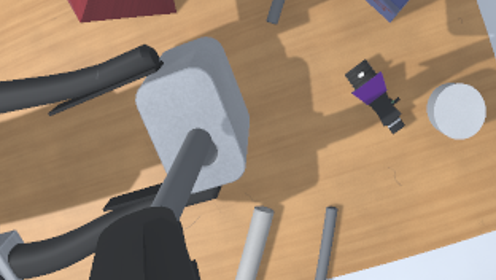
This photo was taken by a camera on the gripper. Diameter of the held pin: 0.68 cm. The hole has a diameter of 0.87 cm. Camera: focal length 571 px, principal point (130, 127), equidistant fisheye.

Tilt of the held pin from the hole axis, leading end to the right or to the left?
Right
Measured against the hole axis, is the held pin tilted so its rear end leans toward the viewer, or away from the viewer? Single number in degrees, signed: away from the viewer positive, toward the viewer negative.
7
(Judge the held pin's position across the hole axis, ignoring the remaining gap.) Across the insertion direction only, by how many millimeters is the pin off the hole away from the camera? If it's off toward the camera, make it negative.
-7.7 mm
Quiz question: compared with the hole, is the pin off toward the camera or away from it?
Toward it
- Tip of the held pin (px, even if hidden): (199, 138)
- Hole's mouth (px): (202, 153)
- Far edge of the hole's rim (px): (198, 166)
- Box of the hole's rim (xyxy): [186, 139, 217, 167]
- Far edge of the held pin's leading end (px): (197, 147)
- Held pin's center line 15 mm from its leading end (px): (185, 169)
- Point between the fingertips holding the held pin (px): (153, 254)
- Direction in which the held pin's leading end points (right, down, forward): [0.32, -0.47, 0.82]
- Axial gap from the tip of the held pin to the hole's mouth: 7.9 mm
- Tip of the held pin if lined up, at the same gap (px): (198, 165)
